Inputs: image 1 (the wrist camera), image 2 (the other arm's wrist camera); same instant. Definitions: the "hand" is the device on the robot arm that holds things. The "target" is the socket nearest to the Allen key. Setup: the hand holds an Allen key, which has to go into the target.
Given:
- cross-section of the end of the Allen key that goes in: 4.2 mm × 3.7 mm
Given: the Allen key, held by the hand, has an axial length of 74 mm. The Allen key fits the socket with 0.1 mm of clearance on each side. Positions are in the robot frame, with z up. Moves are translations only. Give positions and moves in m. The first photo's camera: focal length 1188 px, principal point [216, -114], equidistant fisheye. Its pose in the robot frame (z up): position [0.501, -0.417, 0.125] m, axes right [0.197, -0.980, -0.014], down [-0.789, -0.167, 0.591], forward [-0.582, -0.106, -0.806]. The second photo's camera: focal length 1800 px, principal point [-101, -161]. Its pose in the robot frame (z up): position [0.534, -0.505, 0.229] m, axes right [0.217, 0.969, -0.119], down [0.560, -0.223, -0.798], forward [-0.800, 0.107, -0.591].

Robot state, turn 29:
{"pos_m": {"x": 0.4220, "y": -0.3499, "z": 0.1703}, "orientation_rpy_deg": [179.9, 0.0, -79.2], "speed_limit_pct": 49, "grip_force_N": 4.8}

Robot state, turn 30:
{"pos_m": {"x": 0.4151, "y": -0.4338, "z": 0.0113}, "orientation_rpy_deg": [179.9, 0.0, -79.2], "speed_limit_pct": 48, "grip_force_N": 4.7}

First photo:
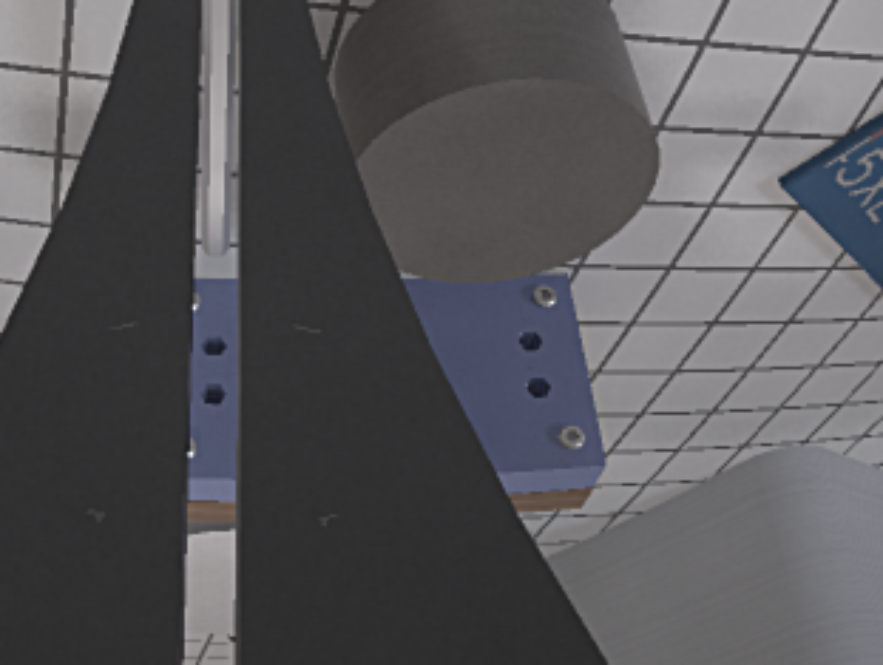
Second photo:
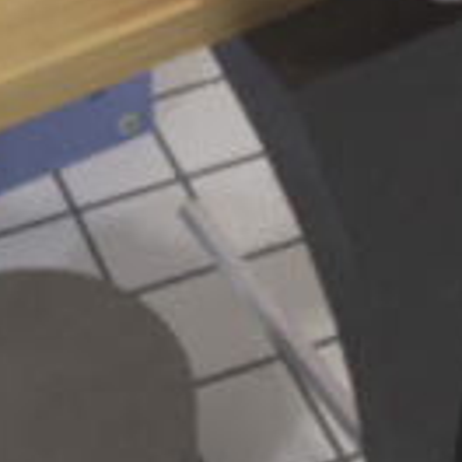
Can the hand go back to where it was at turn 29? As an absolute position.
{"x": 0.4220, "y": -0.3499, "z": 0.1703}
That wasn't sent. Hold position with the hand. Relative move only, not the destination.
{"x": 0.0000, "y": 0.0000, "z": 0.0000}
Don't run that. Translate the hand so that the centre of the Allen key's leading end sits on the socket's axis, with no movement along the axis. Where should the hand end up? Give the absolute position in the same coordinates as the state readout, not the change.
{"x": 0.4151, "y": -0.4338, "z": 0.0112}
